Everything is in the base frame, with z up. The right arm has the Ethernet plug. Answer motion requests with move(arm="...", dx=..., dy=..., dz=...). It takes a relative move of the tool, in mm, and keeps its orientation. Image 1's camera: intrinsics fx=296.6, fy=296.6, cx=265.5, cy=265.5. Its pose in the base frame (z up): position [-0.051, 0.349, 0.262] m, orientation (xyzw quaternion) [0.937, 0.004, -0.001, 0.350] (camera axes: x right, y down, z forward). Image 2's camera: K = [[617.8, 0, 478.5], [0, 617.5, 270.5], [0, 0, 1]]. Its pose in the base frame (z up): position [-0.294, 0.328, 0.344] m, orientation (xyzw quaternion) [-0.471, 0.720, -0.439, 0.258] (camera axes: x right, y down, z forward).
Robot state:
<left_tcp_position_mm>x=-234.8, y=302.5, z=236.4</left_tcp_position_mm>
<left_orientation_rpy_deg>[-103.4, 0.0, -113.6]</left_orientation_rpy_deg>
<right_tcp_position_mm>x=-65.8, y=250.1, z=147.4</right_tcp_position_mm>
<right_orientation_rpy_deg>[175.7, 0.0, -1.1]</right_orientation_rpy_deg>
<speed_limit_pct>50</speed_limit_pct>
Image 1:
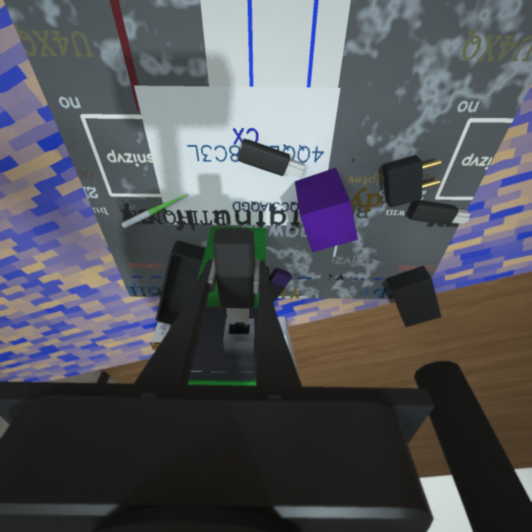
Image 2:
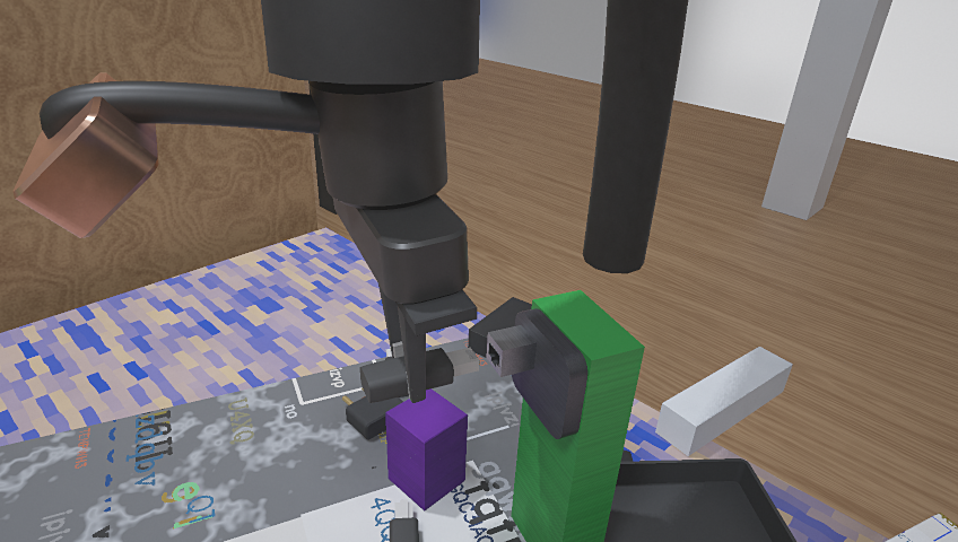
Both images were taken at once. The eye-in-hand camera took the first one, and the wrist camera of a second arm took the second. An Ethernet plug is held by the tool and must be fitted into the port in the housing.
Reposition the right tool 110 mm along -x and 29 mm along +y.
move(arm="right", dx=-110.0, dy=29.0, dz=0.0)
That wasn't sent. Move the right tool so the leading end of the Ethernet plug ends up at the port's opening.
move(arm="right", dx=-0.2, dy=-10.9, dz=-0.3)
